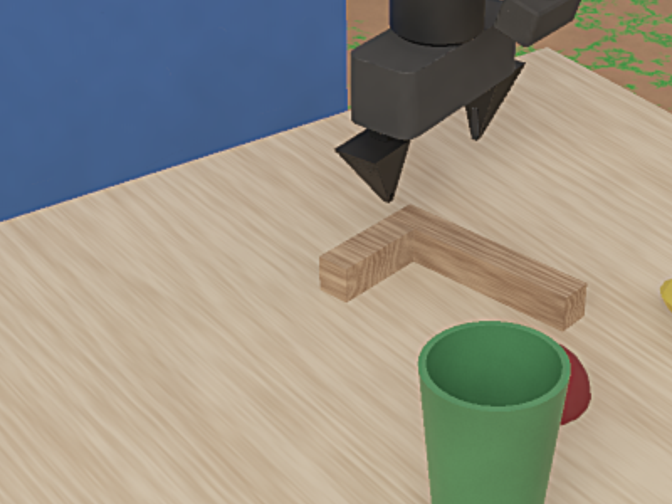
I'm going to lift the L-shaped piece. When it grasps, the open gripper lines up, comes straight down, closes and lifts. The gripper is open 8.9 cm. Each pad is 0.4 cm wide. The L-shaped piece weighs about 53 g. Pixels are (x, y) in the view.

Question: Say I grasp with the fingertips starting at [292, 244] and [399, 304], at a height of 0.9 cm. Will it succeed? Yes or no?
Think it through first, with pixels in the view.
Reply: Way in: clear.
The fingers overlap it by 1.4 cm from their tips.
Width at the pads: 2.0 cm
Once gripped, the pads press on it head-on.
Weight: about 53 g
Center of mass: [447, 263], 5.9 cm horizontally from the middle of where it's gripped
The pads can hold that.
Answer: Yes
